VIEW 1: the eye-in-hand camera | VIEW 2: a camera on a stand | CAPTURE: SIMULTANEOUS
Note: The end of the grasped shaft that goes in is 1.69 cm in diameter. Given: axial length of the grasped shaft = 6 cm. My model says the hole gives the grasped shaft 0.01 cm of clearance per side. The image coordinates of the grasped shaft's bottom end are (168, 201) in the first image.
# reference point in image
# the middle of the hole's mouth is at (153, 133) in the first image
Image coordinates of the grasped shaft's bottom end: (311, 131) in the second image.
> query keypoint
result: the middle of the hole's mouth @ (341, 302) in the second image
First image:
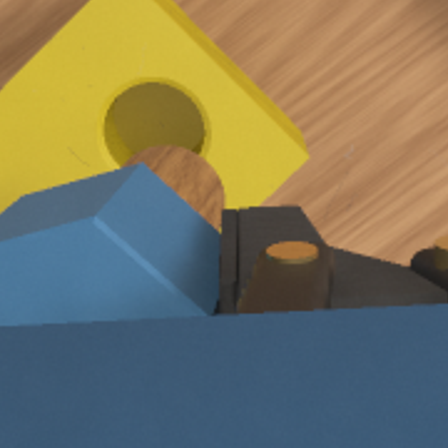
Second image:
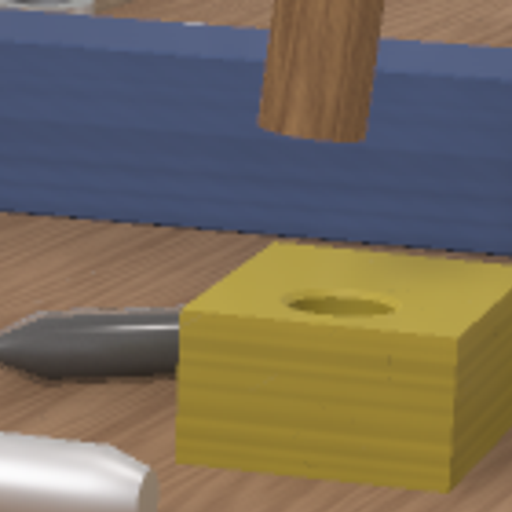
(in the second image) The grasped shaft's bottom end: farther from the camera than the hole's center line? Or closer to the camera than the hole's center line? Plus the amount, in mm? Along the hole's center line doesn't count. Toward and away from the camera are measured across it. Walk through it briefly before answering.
Tip at (311, 131), hole at (341, 302)
Gap along the axis ≈ 25.9 mm
Pushed straight in, it lands at (303, 297)
Its miss has a component of 3.3 px farther from the camera
Scale that way ≈ 1.41 px/mm
Offset = 3.3 / 1.41 = 2.3 mm
Final answer: Farther, 2.3 mm
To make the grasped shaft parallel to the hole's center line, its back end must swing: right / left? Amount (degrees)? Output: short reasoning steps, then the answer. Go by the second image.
Tip at (311, 131)
10 mm back along its center line: (320, 66)
If it were straight, that would be at (314, 66)
The difference has a component of 5.7 px right
At about 6.48 px/mm, that's 5.7 / 6.48 = 0.9 mm
Its back end leans asin(0.9 / 10) = 5° that way, so its tip points left
Final answer: Left, 5°
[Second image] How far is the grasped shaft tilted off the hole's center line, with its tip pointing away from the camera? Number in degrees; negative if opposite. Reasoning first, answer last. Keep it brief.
If it were straight, the grasped shaft would be seen about 80° from end-on
It's seen about 82° from end-on
Its back end leans 82 - 80 = 2° farther from the camera, so its tip points closer to the camera
Final answer: -2
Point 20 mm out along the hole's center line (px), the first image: (144, 158)
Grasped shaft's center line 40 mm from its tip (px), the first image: (111, 289)
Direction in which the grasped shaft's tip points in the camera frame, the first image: [-0.01, -0.27, 0.96]
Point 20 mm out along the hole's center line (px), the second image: (347, 174)
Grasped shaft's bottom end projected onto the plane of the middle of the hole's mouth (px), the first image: (177, 162)
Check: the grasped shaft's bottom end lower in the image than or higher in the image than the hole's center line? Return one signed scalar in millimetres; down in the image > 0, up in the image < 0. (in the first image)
5.2
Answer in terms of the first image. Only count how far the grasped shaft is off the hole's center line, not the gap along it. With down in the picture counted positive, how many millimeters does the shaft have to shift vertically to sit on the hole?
-5.2 mm
